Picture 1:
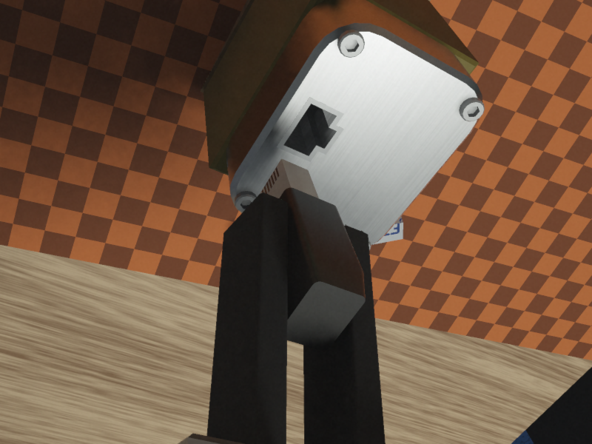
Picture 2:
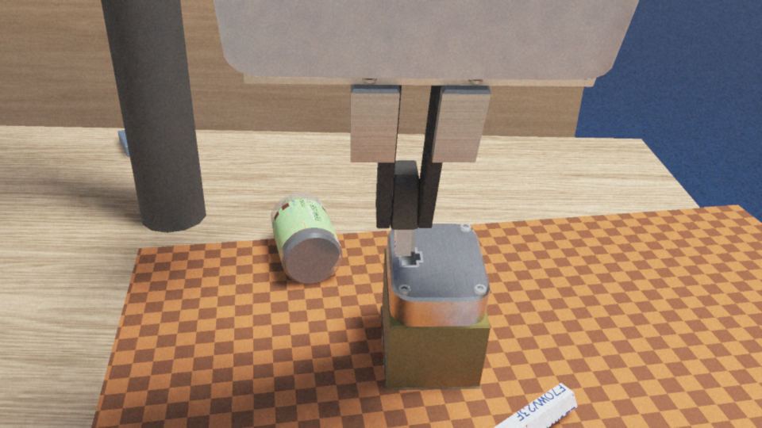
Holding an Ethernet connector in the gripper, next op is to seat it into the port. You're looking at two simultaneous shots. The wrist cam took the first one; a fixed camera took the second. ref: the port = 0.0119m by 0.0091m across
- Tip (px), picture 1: x=281, y=185
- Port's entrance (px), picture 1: x=309, y=130
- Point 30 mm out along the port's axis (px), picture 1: x=335, y=213
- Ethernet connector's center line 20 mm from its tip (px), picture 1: x=297, y=240
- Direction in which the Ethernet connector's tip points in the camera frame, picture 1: [-0.18, -0.56, 0.81]
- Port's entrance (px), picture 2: x=408, y=256
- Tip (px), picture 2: x=402, y=248
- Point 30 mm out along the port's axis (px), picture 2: x=412, y=205
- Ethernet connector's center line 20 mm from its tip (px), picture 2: x=403, y=211
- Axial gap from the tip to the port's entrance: 12.3 mm
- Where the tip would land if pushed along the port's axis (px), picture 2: x=400, y=269
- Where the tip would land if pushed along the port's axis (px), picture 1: x=274, y=153
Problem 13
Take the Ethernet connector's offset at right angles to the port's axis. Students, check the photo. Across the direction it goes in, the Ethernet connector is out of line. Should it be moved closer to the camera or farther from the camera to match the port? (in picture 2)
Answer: Farther
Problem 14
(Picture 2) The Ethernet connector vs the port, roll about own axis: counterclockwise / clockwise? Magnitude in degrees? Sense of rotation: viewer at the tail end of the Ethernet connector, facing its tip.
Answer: 0°
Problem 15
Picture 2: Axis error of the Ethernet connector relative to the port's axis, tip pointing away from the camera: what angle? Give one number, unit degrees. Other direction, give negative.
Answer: -5
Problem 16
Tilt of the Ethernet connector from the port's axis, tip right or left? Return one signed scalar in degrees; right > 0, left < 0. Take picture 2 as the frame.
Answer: 1
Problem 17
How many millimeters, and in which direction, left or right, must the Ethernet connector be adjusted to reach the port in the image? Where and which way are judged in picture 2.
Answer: 3.1 mm, right
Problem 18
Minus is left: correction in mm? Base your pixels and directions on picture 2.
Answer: 3.1 mm
